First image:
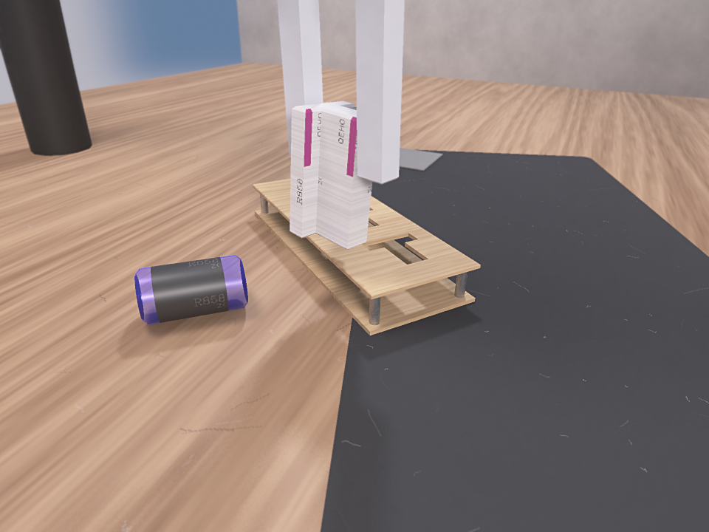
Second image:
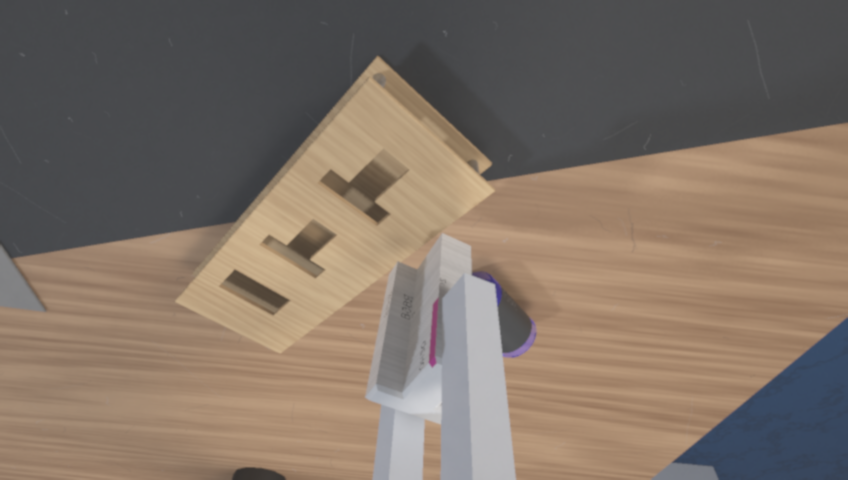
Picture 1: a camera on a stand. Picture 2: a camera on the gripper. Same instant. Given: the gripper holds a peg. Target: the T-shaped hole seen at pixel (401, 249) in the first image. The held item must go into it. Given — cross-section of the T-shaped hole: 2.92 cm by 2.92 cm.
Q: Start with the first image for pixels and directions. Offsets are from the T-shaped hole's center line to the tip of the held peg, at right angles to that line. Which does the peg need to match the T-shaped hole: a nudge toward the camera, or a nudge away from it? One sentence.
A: It needs a nudge away from the camera.
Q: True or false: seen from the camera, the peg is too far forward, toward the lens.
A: True
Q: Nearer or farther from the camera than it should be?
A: nearer
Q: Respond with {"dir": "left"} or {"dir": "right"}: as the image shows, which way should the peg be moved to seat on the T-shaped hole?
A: {"dir": "right"}
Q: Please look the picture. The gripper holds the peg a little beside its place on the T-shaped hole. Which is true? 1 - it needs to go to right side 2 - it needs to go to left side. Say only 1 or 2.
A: 1
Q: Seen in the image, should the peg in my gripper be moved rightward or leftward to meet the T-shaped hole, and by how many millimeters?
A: Rightward, 32.0 mm
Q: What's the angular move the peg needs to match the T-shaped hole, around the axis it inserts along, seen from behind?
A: 17 degrees clockwise
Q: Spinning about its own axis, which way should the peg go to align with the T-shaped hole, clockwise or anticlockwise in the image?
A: It should go clockwise.
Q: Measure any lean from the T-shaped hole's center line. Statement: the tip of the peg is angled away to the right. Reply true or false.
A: false
